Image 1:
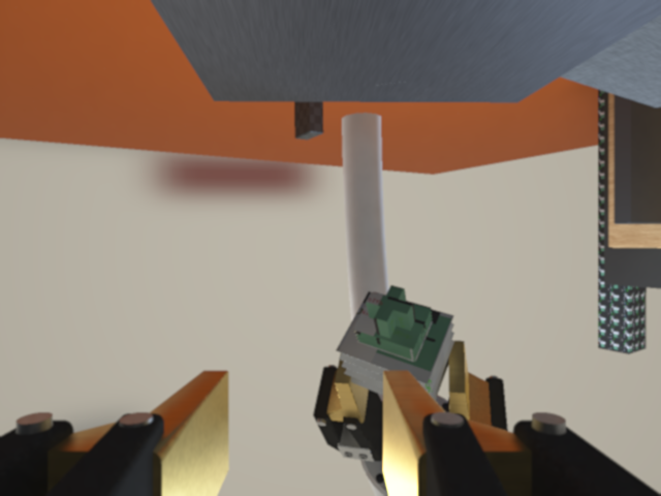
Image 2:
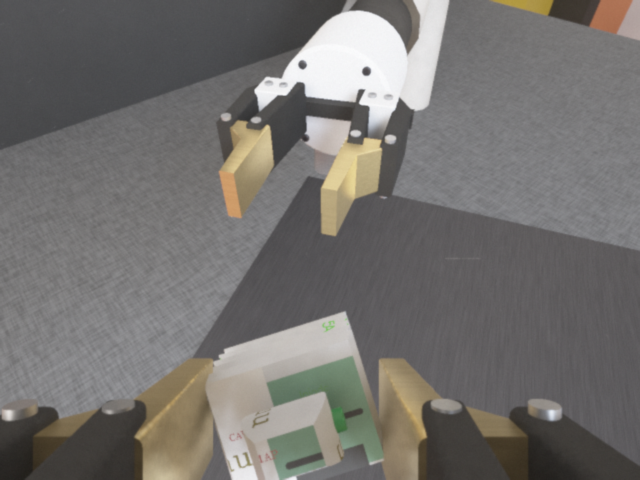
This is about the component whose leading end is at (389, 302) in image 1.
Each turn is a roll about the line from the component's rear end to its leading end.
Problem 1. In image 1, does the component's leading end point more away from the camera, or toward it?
toward

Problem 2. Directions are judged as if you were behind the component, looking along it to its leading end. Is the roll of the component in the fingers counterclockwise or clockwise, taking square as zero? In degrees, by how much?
counterclockwise, 17°

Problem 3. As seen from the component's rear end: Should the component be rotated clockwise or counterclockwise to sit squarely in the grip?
clockwise
